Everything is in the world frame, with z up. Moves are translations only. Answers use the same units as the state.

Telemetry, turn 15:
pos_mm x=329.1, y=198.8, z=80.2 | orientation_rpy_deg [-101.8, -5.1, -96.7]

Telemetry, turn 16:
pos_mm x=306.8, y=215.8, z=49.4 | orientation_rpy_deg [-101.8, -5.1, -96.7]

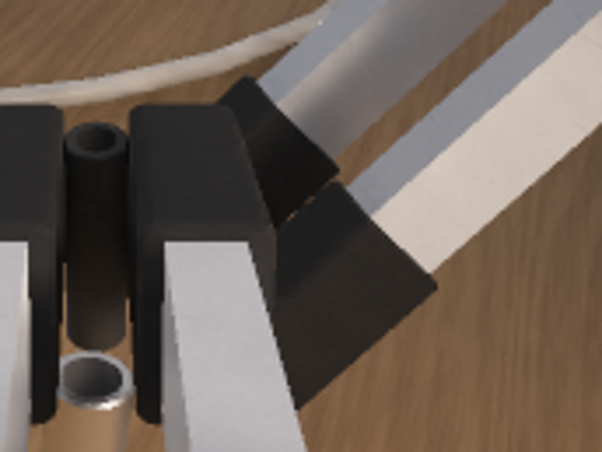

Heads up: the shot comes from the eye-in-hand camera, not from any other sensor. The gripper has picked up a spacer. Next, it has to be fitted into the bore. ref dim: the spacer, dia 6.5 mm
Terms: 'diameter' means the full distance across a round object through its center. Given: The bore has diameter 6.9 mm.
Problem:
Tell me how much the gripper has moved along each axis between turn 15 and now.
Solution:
x=-22.3, y=17.0, z=-30.8
